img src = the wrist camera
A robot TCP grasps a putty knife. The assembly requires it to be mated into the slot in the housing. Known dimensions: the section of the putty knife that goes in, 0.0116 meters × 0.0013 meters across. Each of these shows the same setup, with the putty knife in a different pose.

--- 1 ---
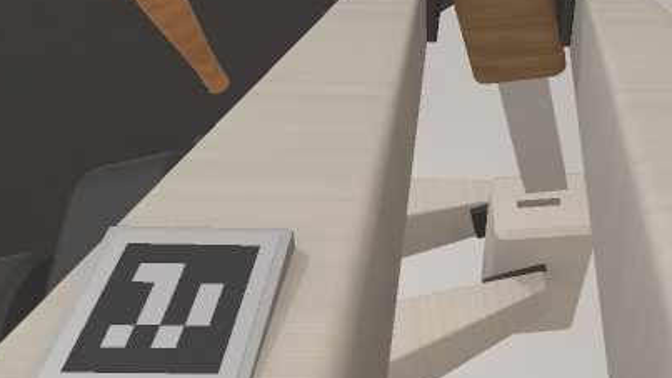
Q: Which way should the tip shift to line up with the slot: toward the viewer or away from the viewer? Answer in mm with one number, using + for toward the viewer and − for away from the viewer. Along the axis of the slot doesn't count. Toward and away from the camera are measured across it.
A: -6

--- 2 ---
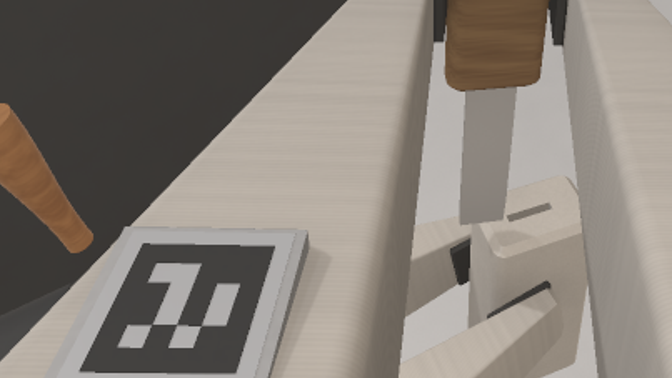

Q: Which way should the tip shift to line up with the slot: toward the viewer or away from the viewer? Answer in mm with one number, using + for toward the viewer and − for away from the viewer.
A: -7
